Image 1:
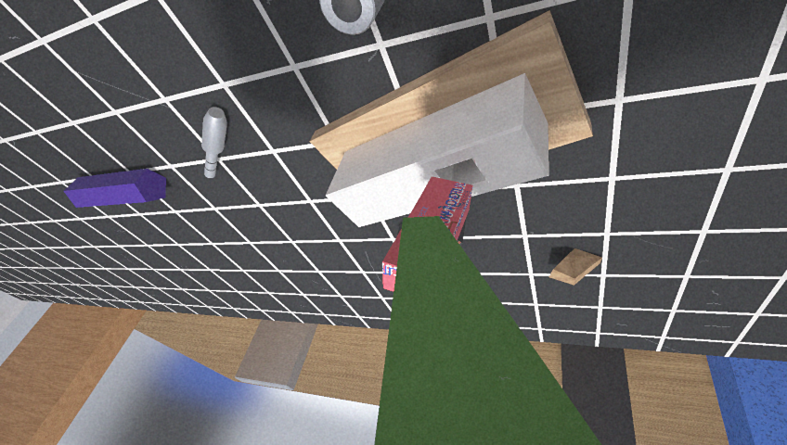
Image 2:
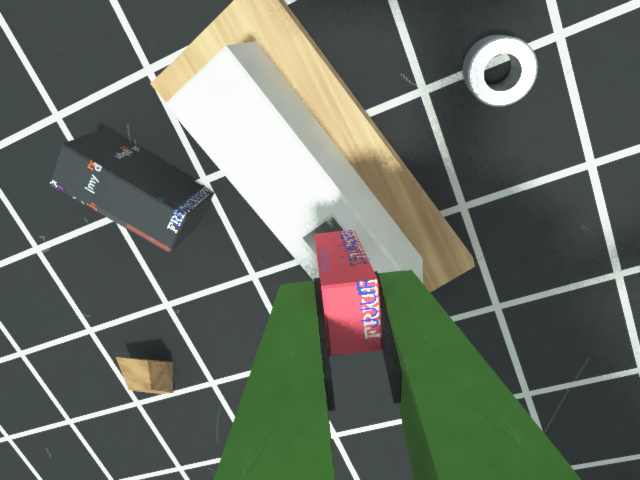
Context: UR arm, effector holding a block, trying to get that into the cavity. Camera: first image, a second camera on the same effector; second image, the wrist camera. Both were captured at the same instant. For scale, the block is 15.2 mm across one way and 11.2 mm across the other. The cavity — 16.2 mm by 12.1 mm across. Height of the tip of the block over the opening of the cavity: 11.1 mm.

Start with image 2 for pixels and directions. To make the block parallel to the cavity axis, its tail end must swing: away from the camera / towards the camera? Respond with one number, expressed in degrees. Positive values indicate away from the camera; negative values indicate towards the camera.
+12
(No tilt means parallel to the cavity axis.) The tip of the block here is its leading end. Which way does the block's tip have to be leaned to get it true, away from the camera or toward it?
Toward
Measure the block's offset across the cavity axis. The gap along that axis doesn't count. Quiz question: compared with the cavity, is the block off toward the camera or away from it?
Toward it
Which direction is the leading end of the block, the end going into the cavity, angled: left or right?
left
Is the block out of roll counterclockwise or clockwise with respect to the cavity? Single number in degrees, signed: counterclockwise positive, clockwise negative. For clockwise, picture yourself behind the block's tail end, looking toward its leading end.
-32
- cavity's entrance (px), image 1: (459,177)
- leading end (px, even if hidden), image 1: (450,192)
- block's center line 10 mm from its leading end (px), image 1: (443,208)
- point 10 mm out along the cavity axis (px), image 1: (456,196)
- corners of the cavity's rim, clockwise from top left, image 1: (433,172), (471,160), (485,182), (449,192)
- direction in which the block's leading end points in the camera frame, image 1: [0.36, -0.60, 0.71]
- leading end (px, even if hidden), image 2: (336,257)
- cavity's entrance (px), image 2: (332,248)
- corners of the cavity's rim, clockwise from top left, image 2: (301,239), (331,217), (364,258), (333,278)
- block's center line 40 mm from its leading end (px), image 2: (350,307)
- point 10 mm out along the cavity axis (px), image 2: (328,262)
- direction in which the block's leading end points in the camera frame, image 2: [-0.03, -0.26, 0.97]
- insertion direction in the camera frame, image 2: [0.16, -0.41, 0.90]
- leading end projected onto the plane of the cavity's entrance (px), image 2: (341,242)
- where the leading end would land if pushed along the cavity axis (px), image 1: (454,171)
